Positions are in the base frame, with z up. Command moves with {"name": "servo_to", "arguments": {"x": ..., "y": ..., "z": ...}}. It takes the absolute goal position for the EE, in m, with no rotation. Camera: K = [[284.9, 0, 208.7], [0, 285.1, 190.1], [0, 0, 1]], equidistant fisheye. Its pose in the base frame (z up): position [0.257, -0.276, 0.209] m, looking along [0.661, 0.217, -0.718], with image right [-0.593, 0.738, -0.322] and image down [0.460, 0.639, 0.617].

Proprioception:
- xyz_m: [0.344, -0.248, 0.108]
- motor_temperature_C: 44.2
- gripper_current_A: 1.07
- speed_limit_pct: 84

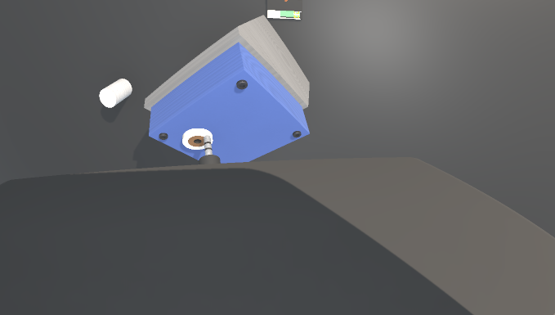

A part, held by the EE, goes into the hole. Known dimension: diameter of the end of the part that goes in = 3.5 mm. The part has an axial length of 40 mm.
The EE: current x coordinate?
0.344
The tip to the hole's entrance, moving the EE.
{"name": "servo_to", "arguments": {"x": 0.351, "y": -0.250, "z": 0.107}}
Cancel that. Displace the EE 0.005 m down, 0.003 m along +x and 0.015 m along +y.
{"name": "servo_to", "arguments": {"x": 0.347, "y": -0.233, "z": 0.103}}
